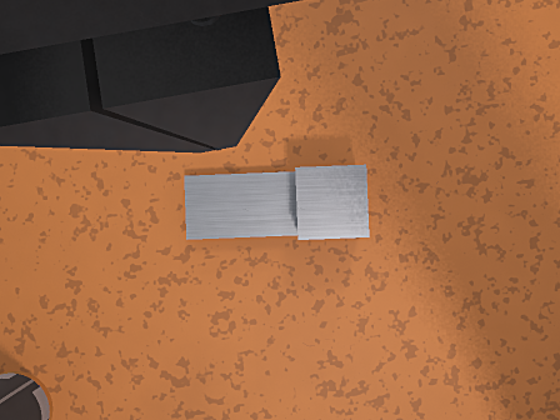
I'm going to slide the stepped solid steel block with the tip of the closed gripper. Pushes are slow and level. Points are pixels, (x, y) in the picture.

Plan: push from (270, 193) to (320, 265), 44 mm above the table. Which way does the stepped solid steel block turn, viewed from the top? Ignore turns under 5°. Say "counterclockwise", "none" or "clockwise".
counterclockwise
